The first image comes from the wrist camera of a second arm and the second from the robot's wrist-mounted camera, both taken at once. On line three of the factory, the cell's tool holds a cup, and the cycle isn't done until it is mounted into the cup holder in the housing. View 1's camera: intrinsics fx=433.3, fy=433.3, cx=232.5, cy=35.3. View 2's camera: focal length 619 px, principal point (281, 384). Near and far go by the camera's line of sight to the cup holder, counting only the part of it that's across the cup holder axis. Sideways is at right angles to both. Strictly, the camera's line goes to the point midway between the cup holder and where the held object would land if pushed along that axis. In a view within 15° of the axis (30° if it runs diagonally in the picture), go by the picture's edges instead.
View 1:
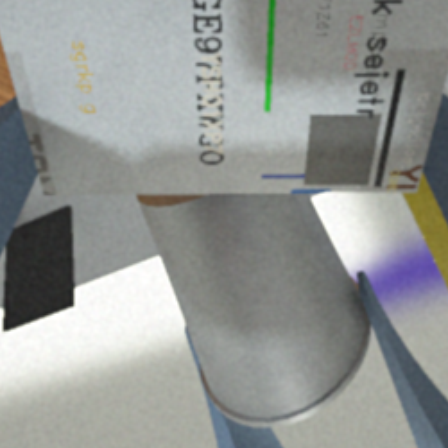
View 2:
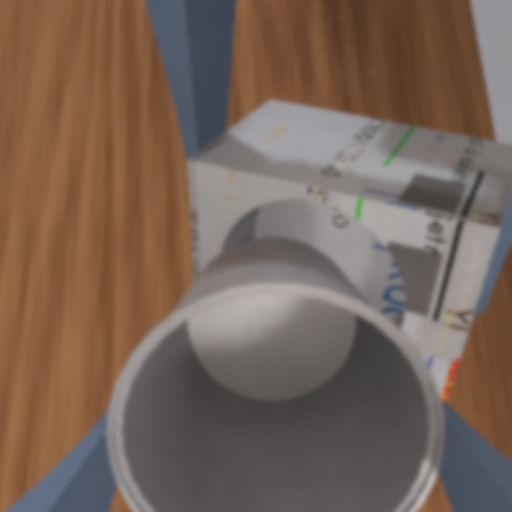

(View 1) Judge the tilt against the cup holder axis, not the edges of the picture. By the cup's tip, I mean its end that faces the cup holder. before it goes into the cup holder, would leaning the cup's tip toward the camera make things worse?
no

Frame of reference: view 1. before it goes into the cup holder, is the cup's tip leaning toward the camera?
no

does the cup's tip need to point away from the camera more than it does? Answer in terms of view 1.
no

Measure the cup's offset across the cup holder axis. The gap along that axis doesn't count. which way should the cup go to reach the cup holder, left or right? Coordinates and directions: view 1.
right

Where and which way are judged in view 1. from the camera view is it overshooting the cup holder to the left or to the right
to the left

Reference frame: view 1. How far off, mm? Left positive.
3.8 mm

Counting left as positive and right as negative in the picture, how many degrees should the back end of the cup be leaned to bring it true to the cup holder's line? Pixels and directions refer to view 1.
21°

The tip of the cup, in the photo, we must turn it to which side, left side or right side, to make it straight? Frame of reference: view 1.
right

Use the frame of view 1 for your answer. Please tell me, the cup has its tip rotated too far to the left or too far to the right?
Too far to the left.
